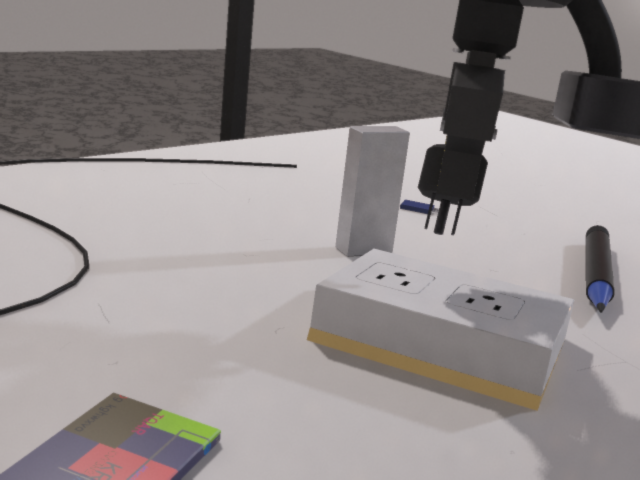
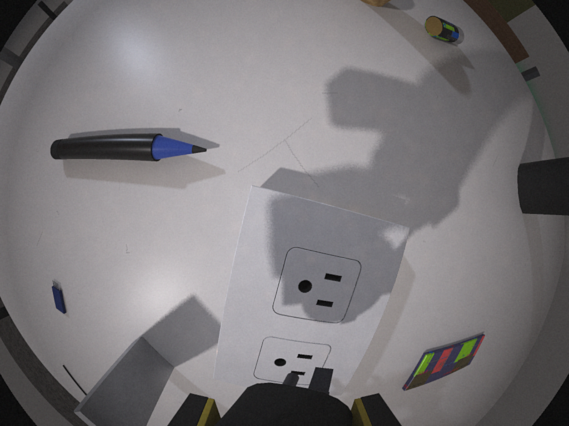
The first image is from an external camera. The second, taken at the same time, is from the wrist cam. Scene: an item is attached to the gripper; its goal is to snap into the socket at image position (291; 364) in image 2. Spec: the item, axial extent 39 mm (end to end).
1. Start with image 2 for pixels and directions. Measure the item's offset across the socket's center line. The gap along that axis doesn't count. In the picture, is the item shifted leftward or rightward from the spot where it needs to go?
It's shifted rightward.

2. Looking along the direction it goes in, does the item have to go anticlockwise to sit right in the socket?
No

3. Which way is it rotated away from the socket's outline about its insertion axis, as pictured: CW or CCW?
CCW

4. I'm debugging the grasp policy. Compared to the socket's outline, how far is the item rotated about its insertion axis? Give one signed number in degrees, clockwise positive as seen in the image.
-14°

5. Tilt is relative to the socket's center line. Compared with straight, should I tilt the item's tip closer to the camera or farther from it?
Closer to the camera.

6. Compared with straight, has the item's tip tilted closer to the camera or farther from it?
Farther from the camera.

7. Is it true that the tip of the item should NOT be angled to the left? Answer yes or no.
no

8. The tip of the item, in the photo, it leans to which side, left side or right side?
right

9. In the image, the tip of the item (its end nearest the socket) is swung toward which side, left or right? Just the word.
right

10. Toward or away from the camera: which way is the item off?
Toward the camera

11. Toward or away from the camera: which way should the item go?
Away from the camera
